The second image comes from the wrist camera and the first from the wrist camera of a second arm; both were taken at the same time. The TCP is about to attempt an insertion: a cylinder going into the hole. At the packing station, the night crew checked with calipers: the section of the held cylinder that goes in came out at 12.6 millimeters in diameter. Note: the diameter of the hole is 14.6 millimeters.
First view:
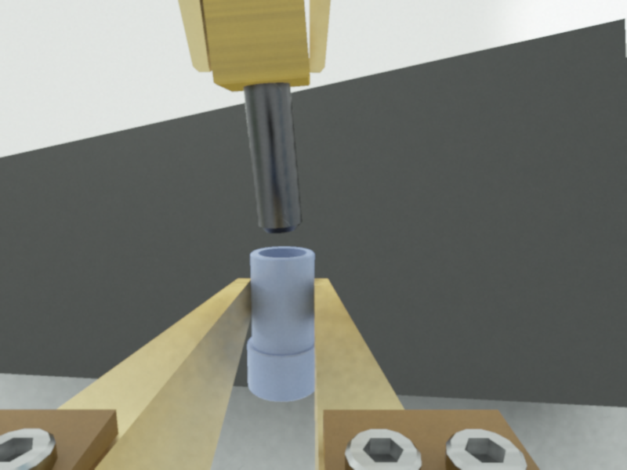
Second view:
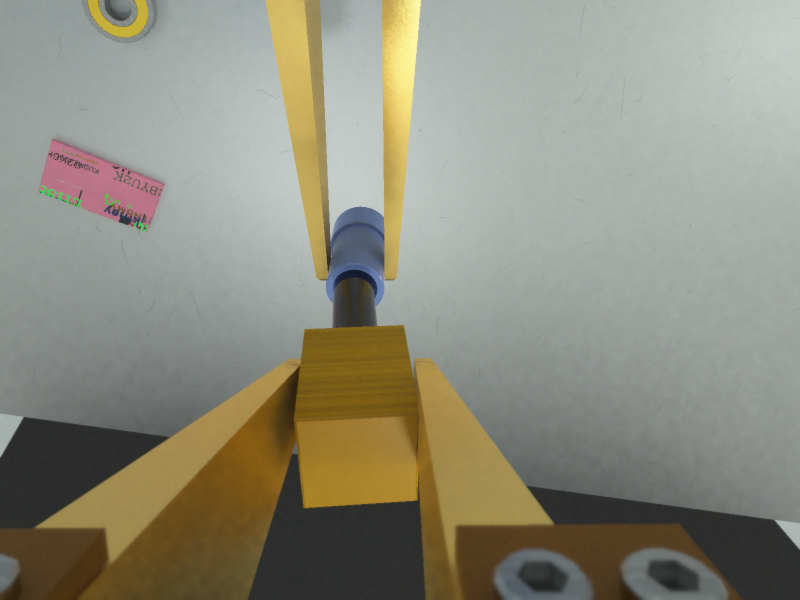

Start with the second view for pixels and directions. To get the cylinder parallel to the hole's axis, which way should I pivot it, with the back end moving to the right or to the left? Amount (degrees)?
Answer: left, 4.0 deg
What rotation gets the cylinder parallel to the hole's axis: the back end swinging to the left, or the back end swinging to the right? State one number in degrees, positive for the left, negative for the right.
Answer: +4.0
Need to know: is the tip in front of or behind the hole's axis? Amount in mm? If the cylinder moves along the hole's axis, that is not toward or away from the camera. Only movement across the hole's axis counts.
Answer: in front, 3.2 mm
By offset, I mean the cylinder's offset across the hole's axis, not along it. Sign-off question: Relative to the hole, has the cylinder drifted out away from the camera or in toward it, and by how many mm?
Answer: In toward the camera, 3.2 mm
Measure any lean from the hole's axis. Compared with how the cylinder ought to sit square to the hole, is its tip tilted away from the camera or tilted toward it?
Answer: Away from the camera
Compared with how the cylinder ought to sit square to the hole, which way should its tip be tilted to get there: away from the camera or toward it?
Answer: Toward it
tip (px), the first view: (281,229)
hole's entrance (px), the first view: (282,252)
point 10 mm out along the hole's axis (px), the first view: (282,219)
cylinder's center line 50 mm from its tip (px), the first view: (262,44)
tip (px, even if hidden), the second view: (353,292)
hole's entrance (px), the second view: (355,289)
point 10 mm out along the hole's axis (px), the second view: (353,305)
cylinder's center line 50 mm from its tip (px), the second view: (356,391)
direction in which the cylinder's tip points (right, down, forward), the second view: [-0.09, -0.47, 0.88]
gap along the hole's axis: 7.4 mm
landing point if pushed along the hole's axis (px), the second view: (355,280)
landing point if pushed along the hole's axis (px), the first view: (281,254)
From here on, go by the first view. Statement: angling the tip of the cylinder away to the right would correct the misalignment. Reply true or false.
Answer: false
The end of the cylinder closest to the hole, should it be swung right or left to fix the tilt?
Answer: It should be swung left.
